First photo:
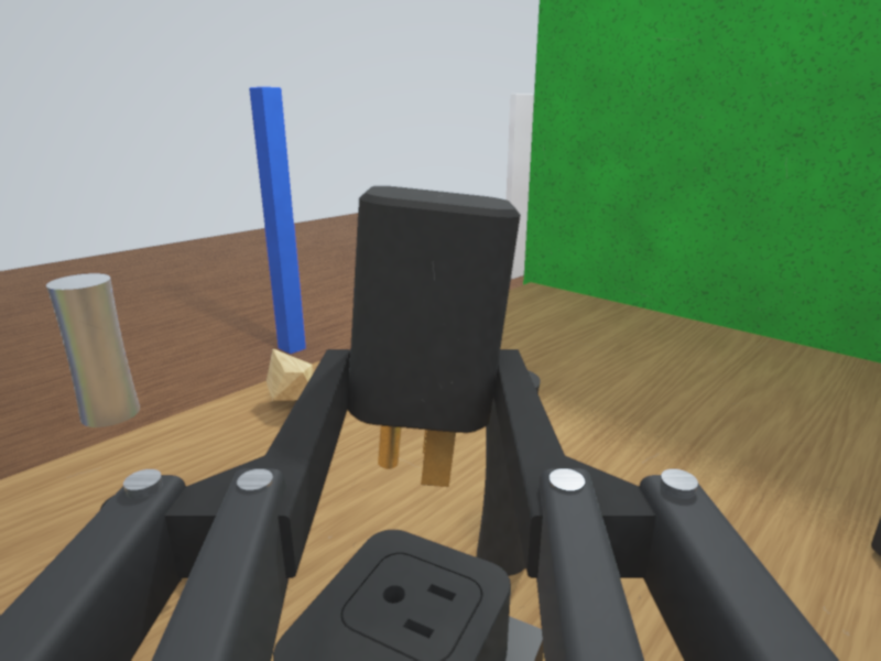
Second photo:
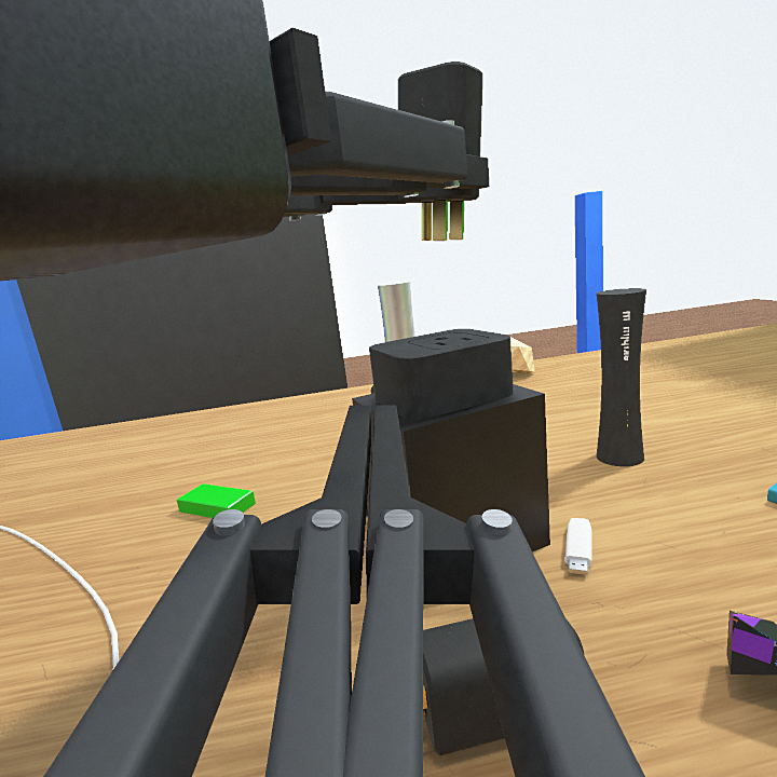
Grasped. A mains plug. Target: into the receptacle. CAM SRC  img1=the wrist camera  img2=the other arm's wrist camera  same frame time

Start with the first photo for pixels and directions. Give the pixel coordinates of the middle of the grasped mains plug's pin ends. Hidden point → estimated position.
[413, 466]
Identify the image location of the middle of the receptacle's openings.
[413, 602]
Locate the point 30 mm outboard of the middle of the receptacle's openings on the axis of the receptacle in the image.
[411, 509]
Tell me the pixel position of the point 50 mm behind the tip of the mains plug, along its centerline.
[434, 255]
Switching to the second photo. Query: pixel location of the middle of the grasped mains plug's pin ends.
[438, 240]
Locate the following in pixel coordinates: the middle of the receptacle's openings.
[447, 340]
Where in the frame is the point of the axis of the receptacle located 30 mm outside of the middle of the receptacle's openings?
[441, 272]
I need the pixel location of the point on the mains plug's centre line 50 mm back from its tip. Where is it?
[439, 108]
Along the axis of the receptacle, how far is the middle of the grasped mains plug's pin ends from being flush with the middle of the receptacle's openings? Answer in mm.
43.4 mm
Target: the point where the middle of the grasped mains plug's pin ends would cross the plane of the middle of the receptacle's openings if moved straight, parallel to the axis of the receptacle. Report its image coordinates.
[446, 340]
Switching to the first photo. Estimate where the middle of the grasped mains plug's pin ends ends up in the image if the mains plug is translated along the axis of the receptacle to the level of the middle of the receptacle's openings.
[415, 607]
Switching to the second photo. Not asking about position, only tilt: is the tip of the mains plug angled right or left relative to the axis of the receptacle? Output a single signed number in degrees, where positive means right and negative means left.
-6
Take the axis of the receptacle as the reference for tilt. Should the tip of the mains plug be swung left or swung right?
It should be swung right.
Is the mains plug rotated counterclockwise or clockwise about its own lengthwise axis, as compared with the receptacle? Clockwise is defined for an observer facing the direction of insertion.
Counterclockwise
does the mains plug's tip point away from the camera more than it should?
yes
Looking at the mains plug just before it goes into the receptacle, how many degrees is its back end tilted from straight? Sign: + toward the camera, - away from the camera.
+2°
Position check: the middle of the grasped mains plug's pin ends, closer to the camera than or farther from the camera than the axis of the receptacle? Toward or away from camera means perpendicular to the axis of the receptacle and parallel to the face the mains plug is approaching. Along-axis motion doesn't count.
Closer
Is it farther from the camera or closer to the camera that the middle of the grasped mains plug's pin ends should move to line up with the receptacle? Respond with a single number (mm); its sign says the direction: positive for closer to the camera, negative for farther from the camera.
-1.9
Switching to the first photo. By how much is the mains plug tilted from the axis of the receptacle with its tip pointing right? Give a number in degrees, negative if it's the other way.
-6
